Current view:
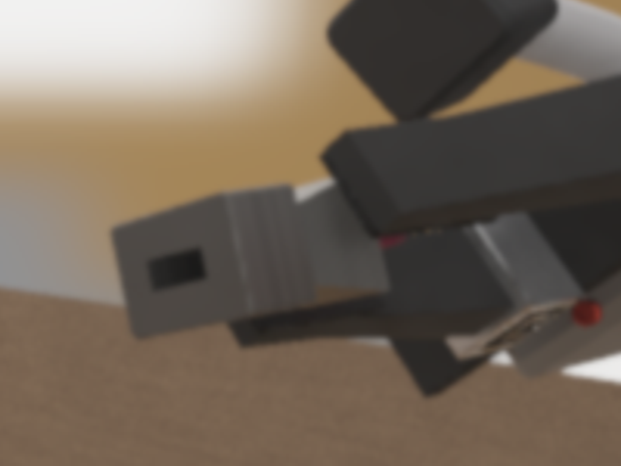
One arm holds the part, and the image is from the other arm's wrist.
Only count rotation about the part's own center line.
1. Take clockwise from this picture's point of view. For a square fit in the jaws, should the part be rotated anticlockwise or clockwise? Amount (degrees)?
anticlockwise, 24 deg
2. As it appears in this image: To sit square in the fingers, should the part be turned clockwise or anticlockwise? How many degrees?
anticlockwise, 24 deg
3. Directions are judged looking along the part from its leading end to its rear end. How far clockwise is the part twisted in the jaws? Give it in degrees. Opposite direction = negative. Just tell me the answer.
24
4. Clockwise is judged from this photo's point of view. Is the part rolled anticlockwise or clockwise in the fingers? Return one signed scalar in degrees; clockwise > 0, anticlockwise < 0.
24
